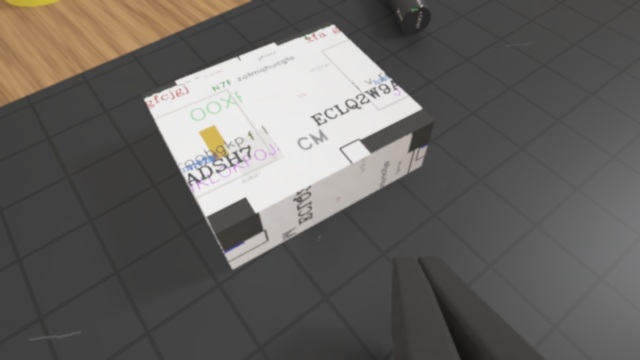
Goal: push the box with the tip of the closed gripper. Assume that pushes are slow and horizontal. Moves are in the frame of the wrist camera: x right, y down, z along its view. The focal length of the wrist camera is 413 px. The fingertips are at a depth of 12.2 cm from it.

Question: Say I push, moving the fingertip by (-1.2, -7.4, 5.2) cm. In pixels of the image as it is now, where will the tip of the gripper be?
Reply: (357, 81)

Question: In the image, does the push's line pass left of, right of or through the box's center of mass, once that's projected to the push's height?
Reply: Right of it

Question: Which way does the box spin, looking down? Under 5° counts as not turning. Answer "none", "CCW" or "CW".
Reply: CCW

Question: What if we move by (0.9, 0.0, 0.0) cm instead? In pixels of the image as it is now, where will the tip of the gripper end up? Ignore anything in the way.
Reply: (445, 291)
